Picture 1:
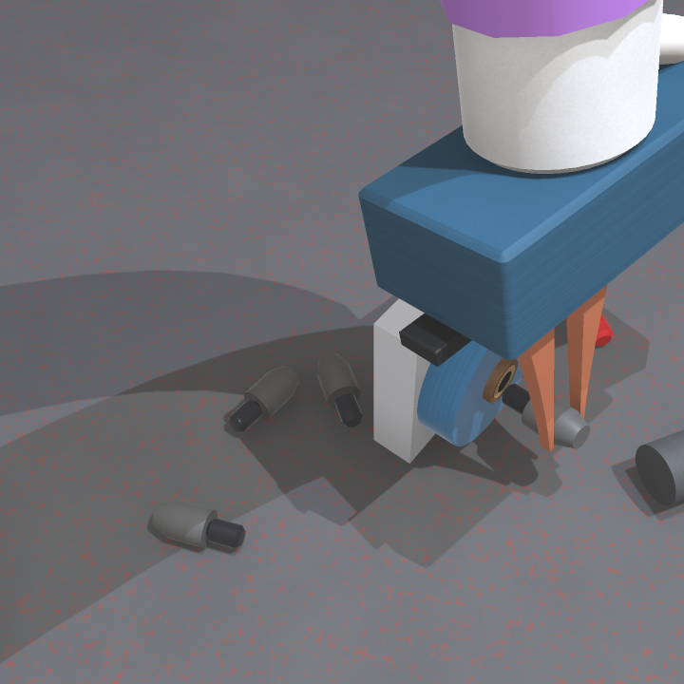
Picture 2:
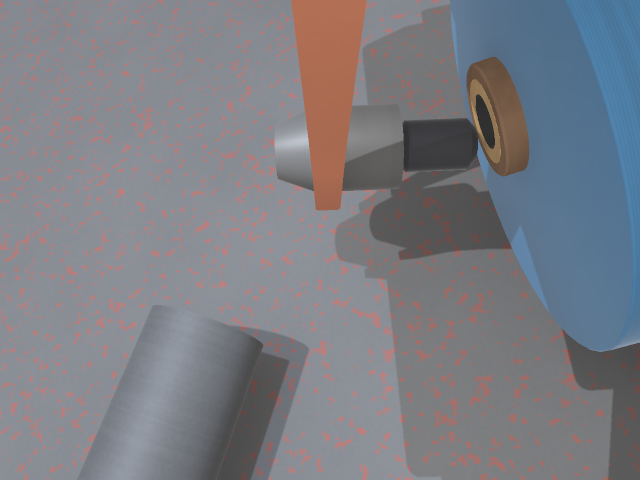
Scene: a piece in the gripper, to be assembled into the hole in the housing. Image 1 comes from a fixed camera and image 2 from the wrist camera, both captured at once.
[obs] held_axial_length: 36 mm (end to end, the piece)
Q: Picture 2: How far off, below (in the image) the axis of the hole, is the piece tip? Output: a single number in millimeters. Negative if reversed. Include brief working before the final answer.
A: Leading end at [472, 143], hole at [484, 121]
Gap along the axis ≈ 2.1 mm
Pushed straight in, it lands at [484, 139]
Its miss has a component of 17.0 px down in the image
Scale that way ≈ 5.59 px/mm
Offset = 17.0 / 5.59 = 3.0 mm
=> +3.0
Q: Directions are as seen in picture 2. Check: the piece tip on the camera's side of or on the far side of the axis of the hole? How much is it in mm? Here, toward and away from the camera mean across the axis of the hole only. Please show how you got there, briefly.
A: Picture 2: leading end at [472, 143], hole at [484, 121]
Picture 1: leading end at [507, 392], hole at [504, 381]
Let g be the gap along the axis, d the offset away from picture 2's camera, and s the offset downward in picture 2
s ≈ 3.0 mm
In picture 2 it looks 3.1 mm out along the axis: 0.98 g + 0.22 d = 3.1
In picture 1 it looks 3.1 mm across the axis (down is positive): 0.93 d - 0.36 s = 3.1
Solving: g = 2.2 mm, d = 4.5 mm
=> 4.5 mm to the far side
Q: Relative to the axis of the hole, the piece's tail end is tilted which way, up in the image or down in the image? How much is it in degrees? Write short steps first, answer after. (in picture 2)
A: Leading end at [472, 143]
30 mm back along its center line: [310, 150]
If it were straight, that would be at [318, 193]
The difference has a component of 42.8 px up in the image
At about 5.36 px/mm, that's 42.8 / 5.36 = 8.0 mm
Its tail end leans asin(8.0 / 30) = 15° that way, so its leading end points down in the image
=> 15° up
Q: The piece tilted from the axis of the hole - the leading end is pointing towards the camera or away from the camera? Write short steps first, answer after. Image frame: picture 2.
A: If it were straight, the piece would be seen about 79° from end-on
It's seen about 74° from end-on
Its tail end leans 79 - 74 = 5° towards the camera, so its leading end points away from the camera
=> Away
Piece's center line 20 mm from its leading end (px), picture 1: [547, 416]
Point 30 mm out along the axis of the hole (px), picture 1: [572, 420]
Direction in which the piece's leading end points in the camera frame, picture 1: [-0.63, -0.42, 0.65]
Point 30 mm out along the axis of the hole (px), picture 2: [322, 174]
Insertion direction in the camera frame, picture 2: [0.95, -0.30, -0.12]
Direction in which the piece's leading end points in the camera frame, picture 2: [1.00, -0.04, 0.00]
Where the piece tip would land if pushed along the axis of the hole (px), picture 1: [502, 389]
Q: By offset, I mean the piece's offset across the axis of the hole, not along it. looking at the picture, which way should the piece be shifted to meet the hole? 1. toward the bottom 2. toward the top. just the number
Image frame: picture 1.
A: 2
